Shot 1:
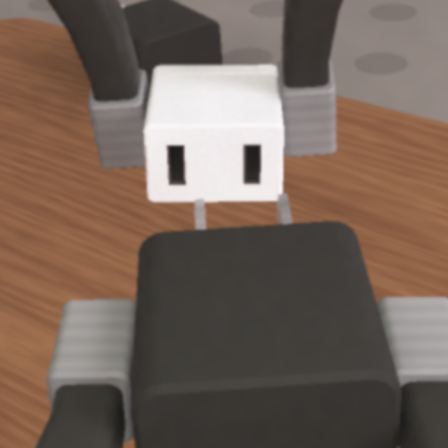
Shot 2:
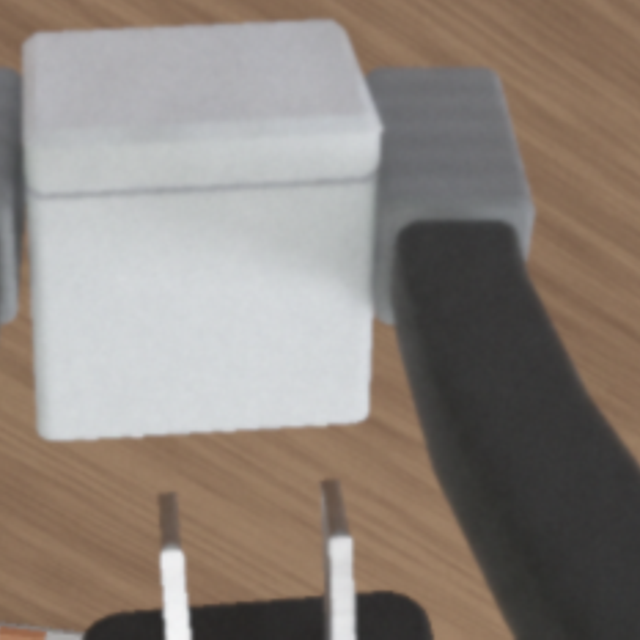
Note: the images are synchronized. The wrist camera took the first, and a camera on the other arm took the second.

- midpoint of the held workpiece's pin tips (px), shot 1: [241, 212]
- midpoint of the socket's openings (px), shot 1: [214, 164]
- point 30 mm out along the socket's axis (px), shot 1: [211, 272]
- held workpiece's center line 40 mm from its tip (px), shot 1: [262, 394]
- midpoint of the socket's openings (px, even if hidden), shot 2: [194, 365]
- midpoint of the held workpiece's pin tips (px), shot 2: [252, 511]
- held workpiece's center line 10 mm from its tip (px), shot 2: [257, 610]
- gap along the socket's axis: 14 mm
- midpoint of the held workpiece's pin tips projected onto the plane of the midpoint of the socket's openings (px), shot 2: [254, 360]
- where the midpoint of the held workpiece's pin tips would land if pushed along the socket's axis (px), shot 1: [240, 165]

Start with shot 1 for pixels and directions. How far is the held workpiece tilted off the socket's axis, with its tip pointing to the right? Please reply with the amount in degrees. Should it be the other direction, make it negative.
-3

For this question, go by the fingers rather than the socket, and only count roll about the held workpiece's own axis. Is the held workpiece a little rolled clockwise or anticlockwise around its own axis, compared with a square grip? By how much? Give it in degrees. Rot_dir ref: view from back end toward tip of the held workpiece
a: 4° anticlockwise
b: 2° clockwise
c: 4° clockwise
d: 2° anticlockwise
d

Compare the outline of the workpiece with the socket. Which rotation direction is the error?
Counterclockwise

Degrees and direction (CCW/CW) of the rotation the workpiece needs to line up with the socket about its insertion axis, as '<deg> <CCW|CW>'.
2 CW

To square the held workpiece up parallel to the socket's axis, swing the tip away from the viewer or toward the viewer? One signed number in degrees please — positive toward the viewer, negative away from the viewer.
0
